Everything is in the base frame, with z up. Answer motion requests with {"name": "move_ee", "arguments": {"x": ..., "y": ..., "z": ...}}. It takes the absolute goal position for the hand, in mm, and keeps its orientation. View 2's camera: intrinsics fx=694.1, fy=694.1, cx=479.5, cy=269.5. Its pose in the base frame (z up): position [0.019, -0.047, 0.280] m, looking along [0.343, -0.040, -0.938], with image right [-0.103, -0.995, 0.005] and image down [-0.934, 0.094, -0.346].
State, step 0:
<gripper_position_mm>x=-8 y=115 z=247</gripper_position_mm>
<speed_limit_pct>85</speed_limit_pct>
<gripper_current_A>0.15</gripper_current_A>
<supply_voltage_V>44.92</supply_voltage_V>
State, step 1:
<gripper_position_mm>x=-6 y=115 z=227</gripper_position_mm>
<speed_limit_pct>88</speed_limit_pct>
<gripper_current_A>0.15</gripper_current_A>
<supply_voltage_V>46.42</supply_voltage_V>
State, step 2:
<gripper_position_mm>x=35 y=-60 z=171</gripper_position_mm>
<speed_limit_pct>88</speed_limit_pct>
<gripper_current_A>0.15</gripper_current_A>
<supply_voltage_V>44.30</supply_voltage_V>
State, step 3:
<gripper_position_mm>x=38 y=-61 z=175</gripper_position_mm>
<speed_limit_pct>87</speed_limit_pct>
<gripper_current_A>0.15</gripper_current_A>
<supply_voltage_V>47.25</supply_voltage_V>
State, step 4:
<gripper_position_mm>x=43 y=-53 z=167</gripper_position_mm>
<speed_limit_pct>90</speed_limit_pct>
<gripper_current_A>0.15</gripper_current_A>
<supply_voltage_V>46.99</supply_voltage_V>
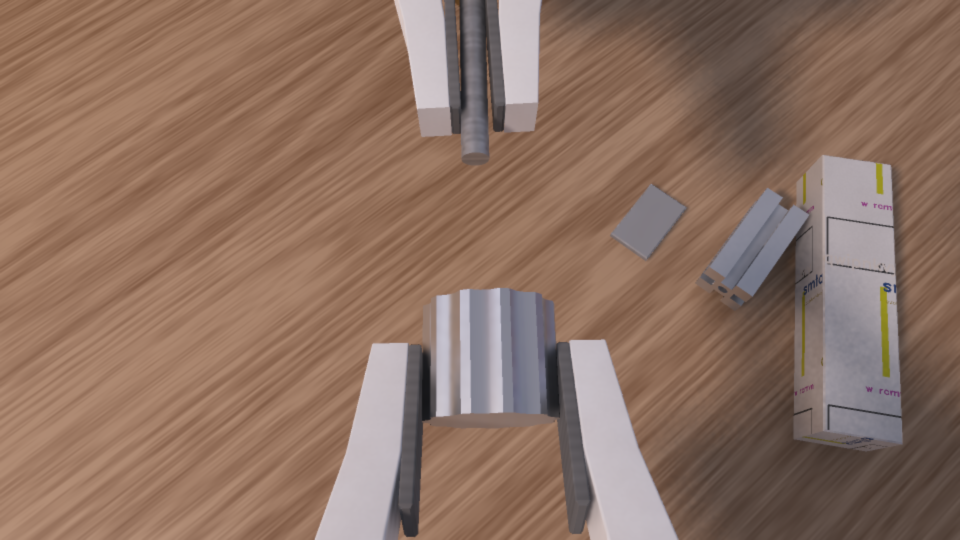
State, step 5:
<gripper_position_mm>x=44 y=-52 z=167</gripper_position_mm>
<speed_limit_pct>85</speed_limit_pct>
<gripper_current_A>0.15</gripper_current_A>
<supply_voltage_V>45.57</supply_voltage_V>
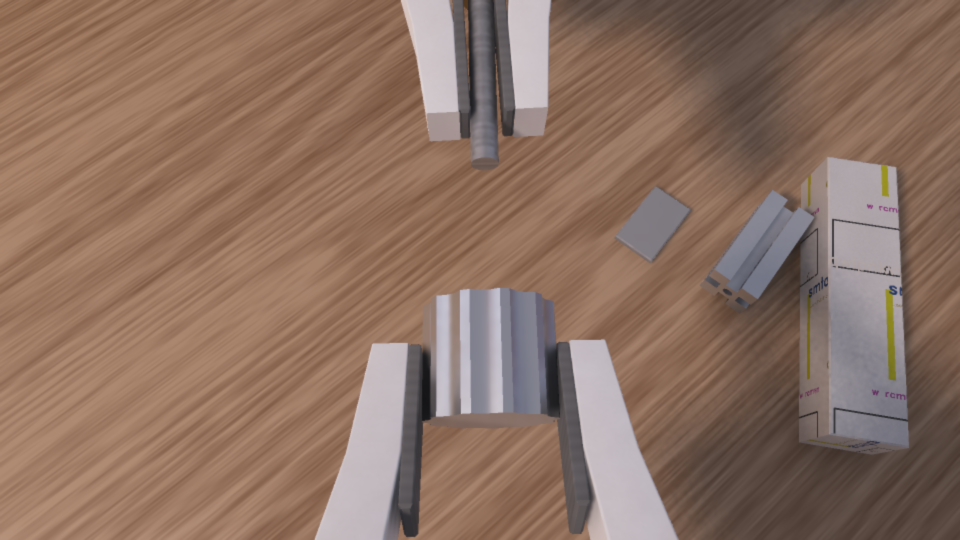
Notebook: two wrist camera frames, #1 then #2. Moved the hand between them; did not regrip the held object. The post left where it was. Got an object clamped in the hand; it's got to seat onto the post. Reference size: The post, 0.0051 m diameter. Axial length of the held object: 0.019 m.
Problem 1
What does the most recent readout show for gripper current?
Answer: 0.15 A
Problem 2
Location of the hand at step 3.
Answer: x=38 y=-61 z=175
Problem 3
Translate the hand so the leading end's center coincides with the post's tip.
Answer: {"name": "move_ee", "arguments": {"x": 71, "y": -54, "z": 168}}
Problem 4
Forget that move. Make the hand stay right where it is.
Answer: {"name": "move_ee", "arguments": {"x": 44, "y": -52, "z": 167}}
